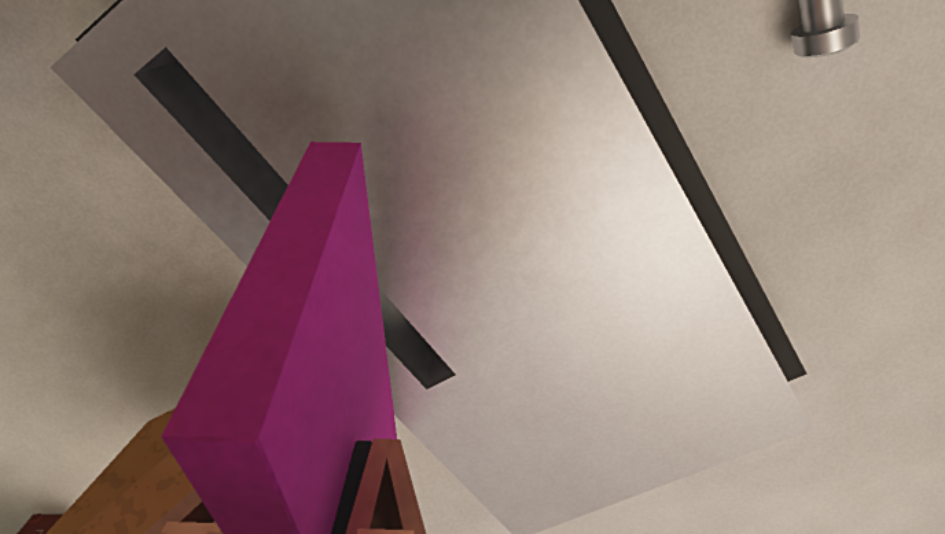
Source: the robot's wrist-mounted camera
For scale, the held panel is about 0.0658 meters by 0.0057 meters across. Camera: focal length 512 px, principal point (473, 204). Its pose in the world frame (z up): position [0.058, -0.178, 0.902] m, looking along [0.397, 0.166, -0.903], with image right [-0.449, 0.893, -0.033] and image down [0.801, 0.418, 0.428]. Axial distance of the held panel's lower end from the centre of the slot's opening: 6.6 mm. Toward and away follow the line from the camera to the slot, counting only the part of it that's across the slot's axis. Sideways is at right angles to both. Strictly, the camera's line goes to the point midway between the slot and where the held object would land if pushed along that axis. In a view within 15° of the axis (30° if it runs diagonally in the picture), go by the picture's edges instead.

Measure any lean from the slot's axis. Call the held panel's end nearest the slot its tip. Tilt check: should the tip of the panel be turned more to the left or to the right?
right

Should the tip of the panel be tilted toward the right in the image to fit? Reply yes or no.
yes

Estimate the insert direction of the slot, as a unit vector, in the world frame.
[0.00, 0.00, -1.00]

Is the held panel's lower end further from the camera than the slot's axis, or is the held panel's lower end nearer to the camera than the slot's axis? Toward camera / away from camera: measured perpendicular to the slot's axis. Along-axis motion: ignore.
Further

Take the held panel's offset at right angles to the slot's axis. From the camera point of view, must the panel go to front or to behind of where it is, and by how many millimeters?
To front, 6 mm

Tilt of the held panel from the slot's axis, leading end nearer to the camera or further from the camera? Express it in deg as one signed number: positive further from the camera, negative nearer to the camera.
-9

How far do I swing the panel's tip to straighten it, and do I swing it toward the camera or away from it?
9°, away from the camera

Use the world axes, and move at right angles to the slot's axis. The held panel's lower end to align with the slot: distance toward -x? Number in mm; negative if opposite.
6

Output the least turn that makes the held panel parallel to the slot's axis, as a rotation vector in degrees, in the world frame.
[7, -9, 0]

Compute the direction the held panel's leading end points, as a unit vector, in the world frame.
[-0.16, -0.12, -0.98]

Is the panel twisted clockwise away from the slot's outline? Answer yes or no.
Yes

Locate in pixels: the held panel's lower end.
(365, 331)

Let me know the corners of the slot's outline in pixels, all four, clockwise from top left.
(133, 74), (165, 46), (456, 374), (426, 389)

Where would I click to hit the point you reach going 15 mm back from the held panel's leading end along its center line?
(346, 424)

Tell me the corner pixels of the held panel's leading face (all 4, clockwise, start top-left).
(310, 140), (361, 141), (398, 444), (368, 444)

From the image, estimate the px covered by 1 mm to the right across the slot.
6.6

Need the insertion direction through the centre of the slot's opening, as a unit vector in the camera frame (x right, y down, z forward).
[0.03, -0.43, 0.90]

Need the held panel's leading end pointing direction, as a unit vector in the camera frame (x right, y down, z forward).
[0.00, -0.60, 0.80]

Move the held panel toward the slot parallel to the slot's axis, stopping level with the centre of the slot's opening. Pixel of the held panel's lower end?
(374, 304)

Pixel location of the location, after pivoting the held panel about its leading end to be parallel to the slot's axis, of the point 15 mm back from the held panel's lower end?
(338, 409)
